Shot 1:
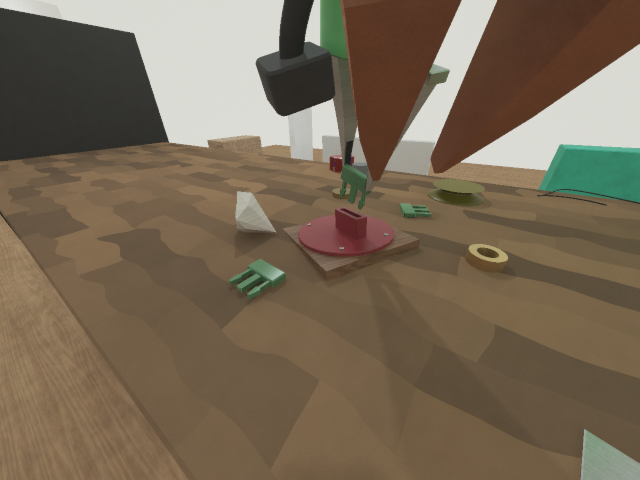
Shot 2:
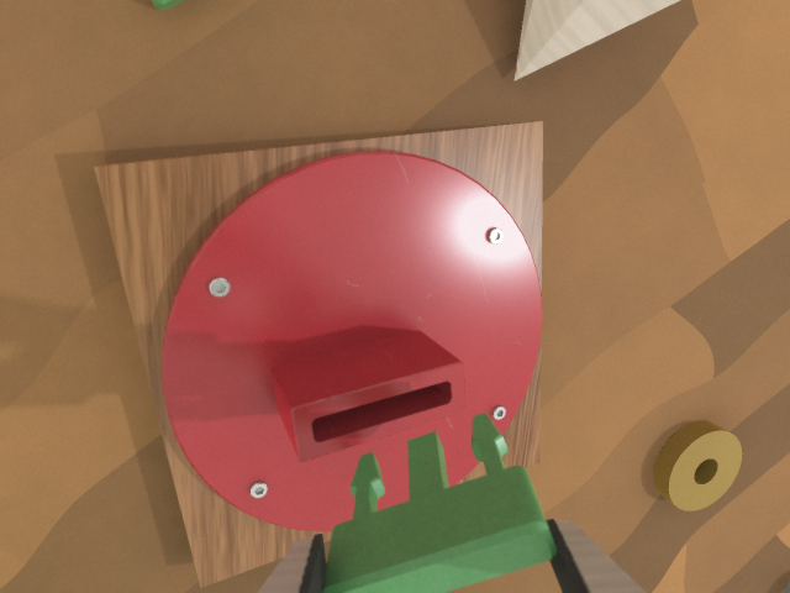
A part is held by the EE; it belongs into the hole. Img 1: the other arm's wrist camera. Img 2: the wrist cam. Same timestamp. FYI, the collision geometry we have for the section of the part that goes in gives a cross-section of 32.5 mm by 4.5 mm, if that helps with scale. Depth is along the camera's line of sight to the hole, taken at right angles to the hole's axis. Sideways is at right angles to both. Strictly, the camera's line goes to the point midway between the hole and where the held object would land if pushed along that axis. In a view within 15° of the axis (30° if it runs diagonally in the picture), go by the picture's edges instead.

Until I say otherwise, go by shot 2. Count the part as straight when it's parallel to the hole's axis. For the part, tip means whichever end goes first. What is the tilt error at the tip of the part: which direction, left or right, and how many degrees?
Right, 19°

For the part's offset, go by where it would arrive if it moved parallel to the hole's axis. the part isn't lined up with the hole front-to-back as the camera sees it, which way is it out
back, away from the camera

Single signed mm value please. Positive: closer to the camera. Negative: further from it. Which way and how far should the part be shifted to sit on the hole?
6

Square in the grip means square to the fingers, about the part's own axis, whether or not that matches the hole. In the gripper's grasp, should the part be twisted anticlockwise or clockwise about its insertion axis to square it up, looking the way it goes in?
Clockwise

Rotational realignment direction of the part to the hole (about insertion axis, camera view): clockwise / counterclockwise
clockwise

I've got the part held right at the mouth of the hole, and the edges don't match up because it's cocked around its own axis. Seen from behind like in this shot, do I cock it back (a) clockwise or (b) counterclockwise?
a

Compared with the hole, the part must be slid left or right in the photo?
Left
